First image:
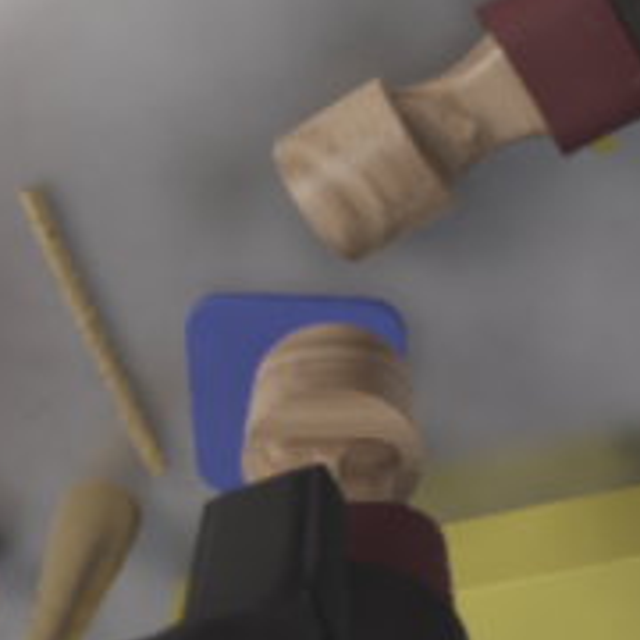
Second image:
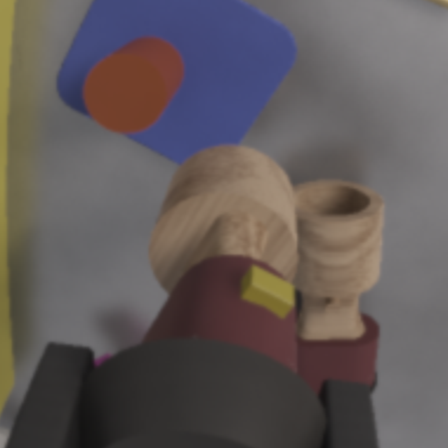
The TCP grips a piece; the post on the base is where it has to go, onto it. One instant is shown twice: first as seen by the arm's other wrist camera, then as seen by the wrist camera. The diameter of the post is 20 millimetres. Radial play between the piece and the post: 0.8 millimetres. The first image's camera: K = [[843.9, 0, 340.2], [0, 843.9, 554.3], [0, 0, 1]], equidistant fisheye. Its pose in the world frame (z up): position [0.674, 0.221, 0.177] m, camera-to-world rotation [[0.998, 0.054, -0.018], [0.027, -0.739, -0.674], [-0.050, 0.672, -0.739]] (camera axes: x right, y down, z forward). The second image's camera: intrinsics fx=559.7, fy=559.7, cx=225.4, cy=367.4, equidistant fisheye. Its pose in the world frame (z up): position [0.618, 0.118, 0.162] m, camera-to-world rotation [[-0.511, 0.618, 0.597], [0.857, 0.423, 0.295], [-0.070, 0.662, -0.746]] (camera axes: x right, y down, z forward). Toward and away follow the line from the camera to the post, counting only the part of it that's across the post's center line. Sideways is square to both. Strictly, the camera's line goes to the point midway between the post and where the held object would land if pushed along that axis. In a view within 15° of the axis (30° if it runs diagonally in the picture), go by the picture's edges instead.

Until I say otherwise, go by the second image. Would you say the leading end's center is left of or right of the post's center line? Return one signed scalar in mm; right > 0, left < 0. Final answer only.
32.8
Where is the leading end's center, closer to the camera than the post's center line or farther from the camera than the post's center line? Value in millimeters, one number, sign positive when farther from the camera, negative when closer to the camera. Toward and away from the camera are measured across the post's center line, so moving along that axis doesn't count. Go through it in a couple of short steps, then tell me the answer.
The second image: leading end at [230, 202], post at [124, 94]
The first image: leading end at [333, 394], post at [301, 497]
Let g be the gap along the axis, d the offset away from the second image's camera, and s the offset to the right in the second image
s ≈ 32.8 mm
In the second image it looks 1.3 mm out along the axis: 0.33 g + 0.88 d - 0.35 s = 1.3
In the first image it looks -19.7 mm out along the axis: 0.63 g - 0.16 d - 0.76 s = -19.7
Solving: g = 10.9 mm, d = 10.4 mm
Final answer: 10.4
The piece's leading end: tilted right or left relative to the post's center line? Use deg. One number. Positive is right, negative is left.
-1
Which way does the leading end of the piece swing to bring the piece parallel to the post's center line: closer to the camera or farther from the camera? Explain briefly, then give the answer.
If it were straight, the piece would be seen about 25° from end-on
It's seen about 28° from end-on
Its back end leans 28 - 25 = 3° farther from the camera, so its leading end points closer to the camera
Final answer: farther
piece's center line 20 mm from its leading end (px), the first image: [332, 454]
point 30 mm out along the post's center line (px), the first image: [287, 594]
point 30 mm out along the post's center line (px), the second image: [87, 133]
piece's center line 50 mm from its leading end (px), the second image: [210, 353]
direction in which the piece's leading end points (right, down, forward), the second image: [0.07, -0.70, 0.71]
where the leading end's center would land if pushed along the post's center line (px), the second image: [233, 184]
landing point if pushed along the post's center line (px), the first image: [336, 364]
